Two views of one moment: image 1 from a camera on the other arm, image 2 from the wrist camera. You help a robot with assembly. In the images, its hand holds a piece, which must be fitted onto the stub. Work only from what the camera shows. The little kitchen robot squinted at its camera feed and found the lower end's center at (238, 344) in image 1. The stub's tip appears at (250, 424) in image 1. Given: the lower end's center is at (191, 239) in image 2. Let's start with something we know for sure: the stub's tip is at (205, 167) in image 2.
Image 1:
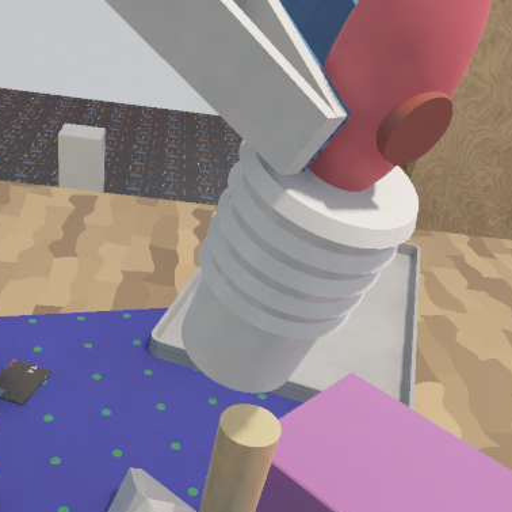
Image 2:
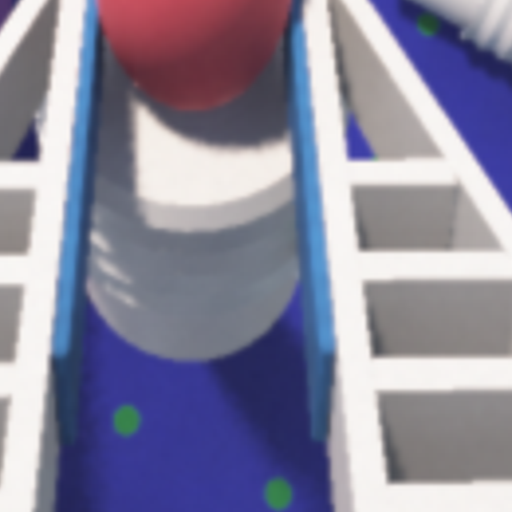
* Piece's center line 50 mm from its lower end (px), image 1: (388, 75)
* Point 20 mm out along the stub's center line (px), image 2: (206, 136)
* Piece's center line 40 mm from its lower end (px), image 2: (193, 38)
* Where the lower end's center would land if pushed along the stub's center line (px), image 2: (191, 252)
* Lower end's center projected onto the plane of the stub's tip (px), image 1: (226, 396)
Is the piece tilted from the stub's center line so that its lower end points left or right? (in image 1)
Left
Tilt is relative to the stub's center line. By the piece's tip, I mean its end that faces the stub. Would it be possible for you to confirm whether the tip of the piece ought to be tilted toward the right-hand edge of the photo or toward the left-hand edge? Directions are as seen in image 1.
It ought to be tilted toward the right-hand edge.
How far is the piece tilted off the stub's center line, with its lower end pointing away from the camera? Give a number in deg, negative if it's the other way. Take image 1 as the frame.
10
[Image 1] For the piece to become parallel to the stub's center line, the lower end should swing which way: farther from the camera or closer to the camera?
Closer
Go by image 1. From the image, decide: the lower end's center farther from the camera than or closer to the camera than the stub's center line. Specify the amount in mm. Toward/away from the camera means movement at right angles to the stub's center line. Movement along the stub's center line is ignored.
Farther, 7 mm
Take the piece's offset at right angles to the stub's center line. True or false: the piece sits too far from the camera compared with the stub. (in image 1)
True
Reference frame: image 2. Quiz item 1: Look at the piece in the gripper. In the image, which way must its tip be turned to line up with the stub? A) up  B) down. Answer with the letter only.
A
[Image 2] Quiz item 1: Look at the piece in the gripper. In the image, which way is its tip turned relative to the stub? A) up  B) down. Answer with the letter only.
B
